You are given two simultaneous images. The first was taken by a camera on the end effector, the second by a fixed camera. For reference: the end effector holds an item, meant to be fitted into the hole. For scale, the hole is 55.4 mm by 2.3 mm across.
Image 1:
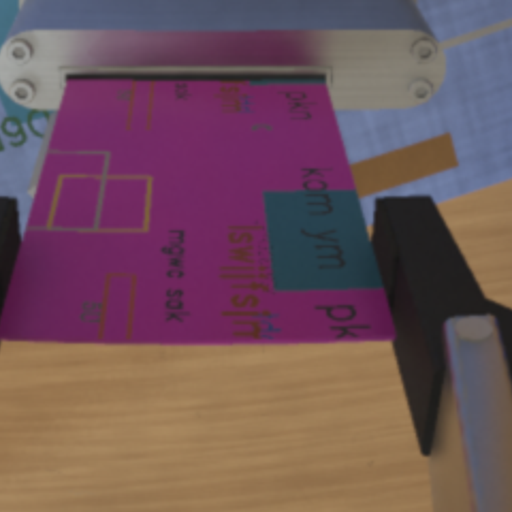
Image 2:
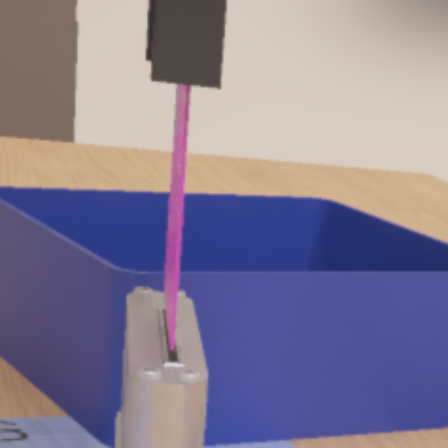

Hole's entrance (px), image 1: x=196, y=79
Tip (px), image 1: x=196, y=82
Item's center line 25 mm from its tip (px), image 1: x=196, y=137
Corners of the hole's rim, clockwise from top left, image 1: x=65, y=73, x=326, y=73, x=326, y=83, x=66, y=83
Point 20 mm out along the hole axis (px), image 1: x=196, y=121
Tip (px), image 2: x=168, y=323
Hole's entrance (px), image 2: x=170, y=334
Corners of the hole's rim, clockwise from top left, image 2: x=162, y=309, x=170, y=309, x=178, y=363, x=169, y=362
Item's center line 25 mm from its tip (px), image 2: x=174, y=225
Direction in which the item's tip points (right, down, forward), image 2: [-0.12, 0.93, 0.34]
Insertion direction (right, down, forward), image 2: [-0.12, 0.93, 0.34]
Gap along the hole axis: 3 mm
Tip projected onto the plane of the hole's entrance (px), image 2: x=167, y=333
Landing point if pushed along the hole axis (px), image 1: x=196, y=76
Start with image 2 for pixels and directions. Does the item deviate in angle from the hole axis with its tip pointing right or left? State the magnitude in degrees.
0°
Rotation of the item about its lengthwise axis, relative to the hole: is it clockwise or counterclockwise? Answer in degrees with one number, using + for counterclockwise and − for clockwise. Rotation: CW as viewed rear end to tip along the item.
0
